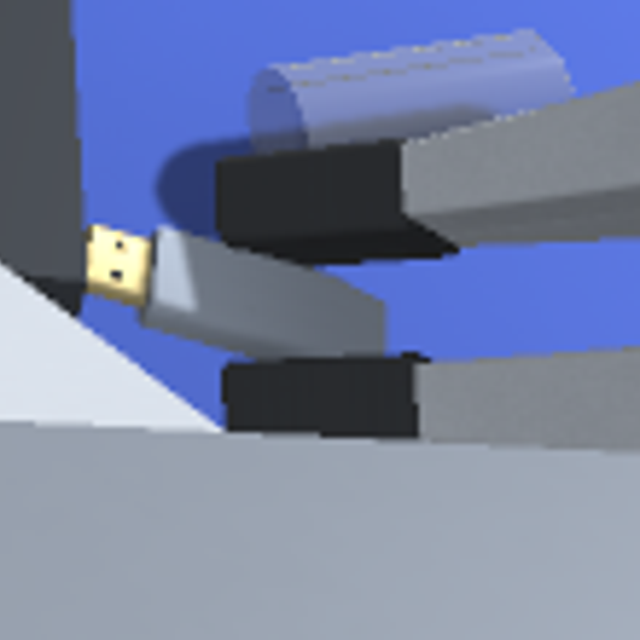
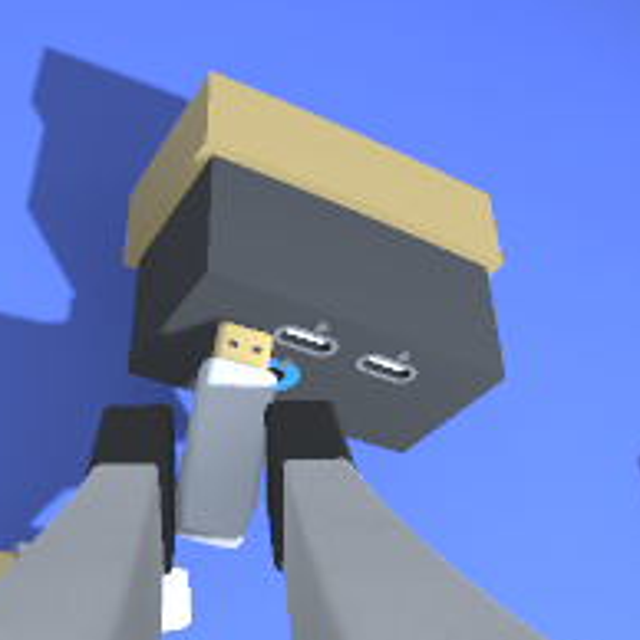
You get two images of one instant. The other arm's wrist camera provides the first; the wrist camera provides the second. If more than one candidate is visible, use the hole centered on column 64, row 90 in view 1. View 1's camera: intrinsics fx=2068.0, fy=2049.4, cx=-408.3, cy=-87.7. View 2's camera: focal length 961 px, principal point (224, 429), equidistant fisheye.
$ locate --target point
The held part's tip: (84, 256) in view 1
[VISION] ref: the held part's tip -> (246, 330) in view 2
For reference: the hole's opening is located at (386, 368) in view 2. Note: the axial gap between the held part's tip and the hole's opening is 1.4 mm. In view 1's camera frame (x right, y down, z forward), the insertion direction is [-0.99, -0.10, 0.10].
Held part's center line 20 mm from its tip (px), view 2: (223, 454)
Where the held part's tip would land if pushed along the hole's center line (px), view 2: (246, 323)
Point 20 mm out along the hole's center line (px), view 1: (237, 108)
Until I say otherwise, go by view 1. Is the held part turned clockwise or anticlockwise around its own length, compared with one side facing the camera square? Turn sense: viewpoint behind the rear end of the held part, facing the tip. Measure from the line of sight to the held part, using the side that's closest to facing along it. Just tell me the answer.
Clockwise
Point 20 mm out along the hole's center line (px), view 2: (395, 479)
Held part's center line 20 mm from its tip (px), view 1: (264, 308)
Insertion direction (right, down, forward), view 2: [0.02, -0.86, 0.51]
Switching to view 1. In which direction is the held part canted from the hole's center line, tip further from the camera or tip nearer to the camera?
Nearer
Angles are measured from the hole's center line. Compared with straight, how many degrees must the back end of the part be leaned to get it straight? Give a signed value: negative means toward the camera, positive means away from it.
-4°
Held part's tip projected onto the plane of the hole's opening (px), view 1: (71, 255)
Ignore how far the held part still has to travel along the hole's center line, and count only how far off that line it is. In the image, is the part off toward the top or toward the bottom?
Bottom
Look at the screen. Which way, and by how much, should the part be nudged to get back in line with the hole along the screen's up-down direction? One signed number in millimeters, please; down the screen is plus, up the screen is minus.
-18.5 mm
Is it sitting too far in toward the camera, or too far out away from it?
Too far in toward the camera
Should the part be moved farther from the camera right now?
Yes
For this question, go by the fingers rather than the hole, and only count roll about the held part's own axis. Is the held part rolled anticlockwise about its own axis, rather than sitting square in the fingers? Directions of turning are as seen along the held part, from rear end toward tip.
No
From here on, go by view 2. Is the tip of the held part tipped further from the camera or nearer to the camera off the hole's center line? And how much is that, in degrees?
Nearer, 6°
